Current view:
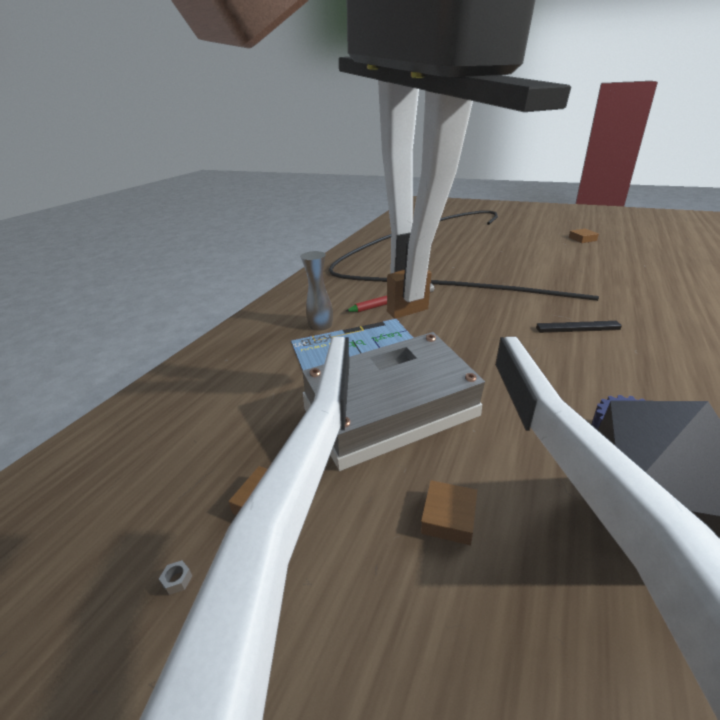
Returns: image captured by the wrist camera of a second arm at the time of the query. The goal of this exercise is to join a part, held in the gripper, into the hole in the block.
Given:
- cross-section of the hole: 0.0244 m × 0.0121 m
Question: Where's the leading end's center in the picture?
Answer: (407, 310)

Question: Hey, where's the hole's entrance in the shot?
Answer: (393, 358)

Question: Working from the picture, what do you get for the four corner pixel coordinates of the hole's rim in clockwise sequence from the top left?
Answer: (369, 357), (406, 346), (417, 358), (379, 370)

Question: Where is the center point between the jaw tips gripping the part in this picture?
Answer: (406, 291)

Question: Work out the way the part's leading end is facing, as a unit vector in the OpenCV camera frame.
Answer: [0.02, 0.78, 0.62]

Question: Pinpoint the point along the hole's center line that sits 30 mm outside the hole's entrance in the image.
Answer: (396, 314)

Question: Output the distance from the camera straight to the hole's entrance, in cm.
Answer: 24.3 cm

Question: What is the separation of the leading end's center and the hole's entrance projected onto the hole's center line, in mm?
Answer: 30

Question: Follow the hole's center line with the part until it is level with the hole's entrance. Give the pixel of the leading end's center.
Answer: (404, 354)

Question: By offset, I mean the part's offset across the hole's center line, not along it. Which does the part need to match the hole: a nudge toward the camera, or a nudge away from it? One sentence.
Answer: It needs a nudge toward the camera.

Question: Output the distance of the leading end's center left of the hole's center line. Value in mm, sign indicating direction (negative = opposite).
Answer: -6

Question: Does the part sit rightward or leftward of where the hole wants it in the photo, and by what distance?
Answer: Rightward, 6 mm

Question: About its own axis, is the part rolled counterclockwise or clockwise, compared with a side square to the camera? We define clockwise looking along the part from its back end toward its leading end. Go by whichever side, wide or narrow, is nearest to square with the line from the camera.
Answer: counterclockwise

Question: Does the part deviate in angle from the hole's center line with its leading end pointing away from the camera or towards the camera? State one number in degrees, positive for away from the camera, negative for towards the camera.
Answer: 0.9

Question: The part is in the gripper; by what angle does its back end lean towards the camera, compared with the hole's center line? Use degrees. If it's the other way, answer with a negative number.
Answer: 0.9

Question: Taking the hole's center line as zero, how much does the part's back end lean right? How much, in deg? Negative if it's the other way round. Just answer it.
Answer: -1.1

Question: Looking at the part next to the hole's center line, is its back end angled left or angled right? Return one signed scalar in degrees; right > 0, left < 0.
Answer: -1.1
